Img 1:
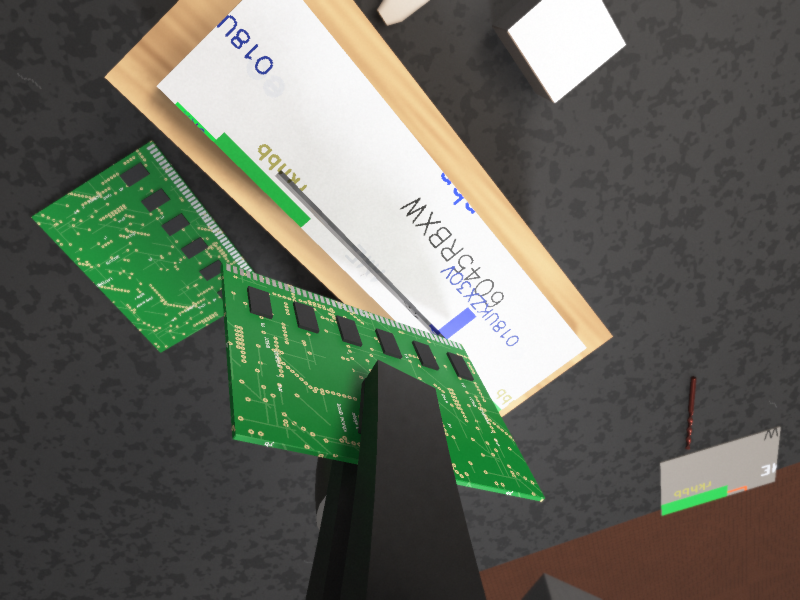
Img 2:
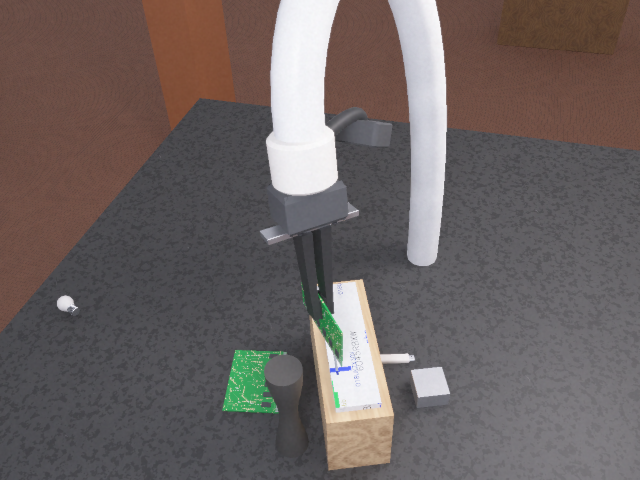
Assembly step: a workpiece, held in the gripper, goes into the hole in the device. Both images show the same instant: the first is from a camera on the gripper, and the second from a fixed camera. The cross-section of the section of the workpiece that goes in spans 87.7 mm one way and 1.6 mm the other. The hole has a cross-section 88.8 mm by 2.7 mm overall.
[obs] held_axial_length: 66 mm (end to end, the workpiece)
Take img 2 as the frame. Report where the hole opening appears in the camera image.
[332, 341]
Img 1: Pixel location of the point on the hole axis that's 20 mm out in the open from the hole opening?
[381, 297]
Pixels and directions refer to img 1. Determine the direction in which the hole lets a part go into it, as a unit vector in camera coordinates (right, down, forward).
[-0.16, -0.48, 0.87]
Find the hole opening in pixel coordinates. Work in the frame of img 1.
[372, 269]
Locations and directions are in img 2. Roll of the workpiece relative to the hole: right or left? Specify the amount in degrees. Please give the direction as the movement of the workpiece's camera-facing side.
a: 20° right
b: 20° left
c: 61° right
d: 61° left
a
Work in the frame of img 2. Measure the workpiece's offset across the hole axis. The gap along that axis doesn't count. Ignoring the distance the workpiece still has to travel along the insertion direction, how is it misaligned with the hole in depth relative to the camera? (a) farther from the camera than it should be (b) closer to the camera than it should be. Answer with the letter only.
b
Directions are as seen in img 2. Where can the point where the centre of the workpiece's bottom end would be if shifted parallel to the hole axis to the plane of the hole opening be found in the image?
[322, 342]
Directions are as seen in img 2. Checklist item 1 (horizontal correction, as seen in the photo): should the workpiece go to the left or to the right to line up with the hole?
Right
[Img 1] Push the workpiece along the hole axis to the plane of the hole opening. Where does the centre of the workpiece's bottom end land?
[349, 288]
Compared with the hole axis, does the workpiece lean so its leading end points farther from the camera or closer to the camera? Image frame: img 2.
Farther
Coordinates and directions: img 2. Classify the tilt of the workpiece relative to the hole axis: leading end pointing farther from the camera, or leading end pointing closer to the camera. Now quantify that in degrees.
Farther, 9°
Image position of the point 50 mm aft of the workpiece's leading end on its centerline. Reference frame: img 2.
[321, 307]
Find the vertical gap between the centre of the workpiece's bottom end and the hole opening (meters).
0.0140 m
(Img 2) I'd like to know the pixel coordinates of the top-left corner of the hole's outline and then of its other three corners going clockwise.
[326, 311], [328, 310], [339, 374], [336, 374]
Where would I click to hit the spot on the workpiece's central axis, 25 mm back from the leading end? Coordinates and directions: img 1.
[371, 360]
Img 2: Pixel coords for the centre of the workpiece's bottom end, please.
[322, 333]
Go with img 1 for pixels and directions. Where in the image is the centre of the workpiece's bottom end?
[353, 308]
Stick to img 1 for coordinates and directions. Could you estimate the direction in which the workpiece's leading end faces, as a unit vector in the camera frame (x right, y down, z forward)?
[-0.25, -0.57, 0.78]
